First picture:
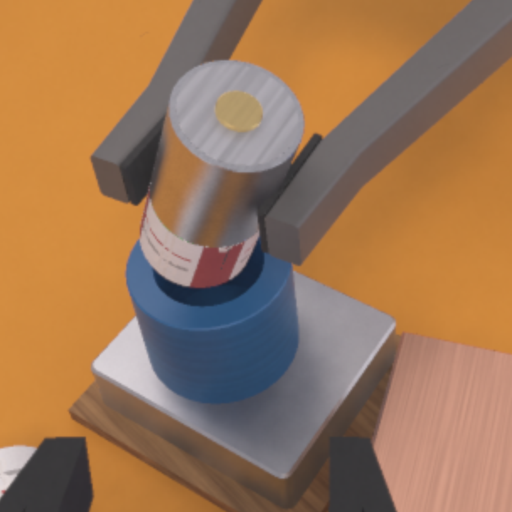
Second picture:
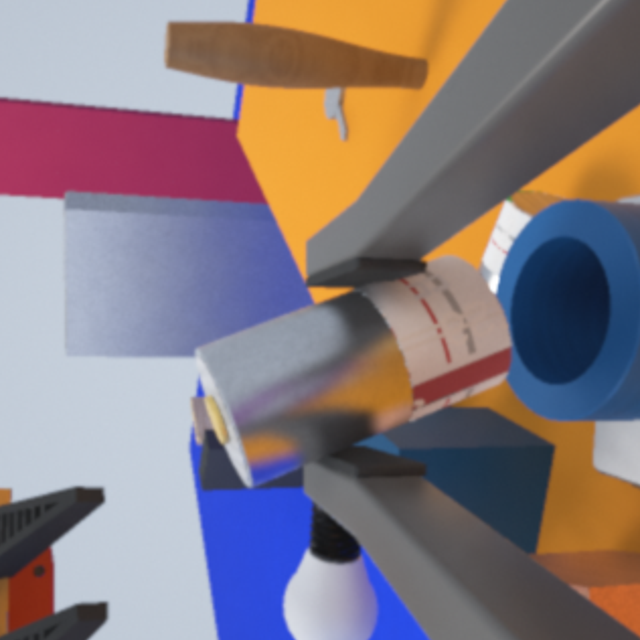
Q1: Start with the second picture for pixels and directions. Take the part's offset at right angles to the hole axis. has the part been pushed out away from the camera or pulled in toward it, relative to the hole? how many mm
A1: pushed out away from the camera, 4.6 mm
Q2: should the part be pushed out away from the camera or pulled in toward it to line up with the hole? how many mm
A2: pulled in toward the camera, 4.6 mm
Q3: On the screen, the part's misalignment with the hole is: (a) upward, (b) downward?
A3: (b) downward
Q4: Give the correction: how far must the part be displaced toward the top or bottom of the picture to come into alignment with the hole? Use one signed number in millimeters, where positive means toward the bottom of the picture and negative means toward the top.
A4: -2.2 mm
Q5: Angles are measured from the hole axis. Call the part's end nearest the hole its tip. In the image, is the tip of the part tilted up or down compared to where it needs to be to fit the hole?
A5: up
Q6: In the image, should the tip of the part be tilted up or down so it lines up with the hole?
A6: down
